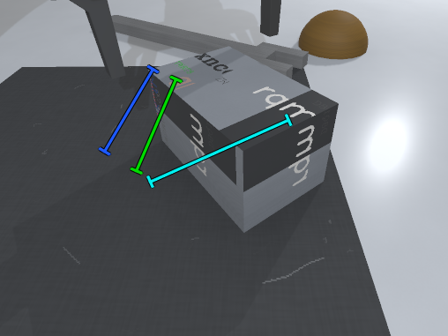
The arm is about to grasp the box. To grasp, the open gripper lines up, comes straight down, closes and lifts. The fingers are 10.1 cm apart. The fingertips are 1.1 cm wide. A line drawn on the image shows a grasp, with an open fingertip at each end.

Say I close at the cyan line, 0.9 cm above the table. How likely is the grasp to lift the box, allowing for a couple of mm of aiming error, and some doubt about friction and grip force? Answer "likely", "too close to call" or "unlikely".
likely
